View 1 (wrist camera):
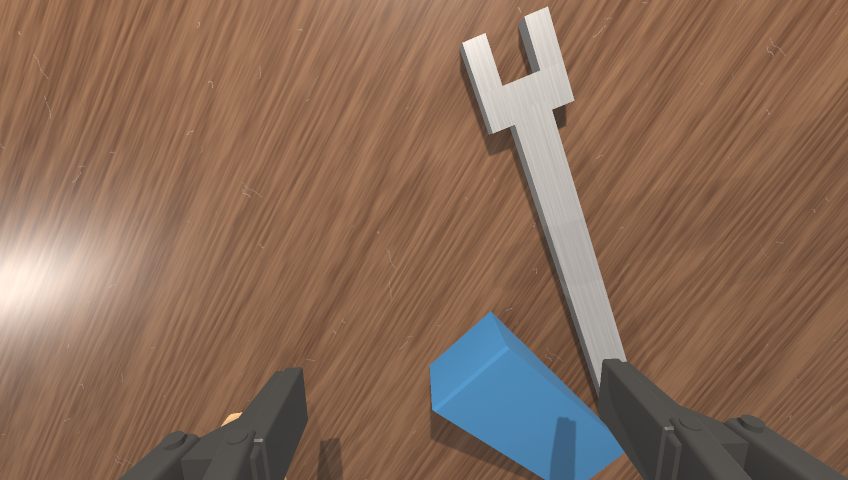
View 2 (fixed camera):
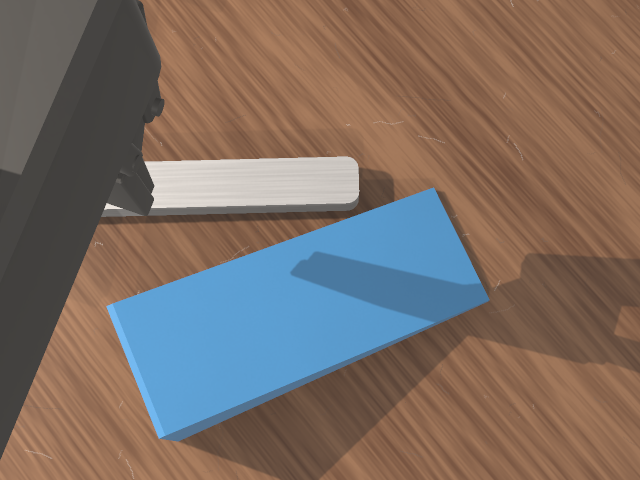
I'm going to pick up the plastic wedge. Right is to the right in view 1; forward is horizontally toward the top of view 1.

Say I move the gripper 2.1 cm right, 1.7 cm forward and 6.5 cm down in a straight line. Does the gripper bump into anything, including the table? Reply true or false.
true
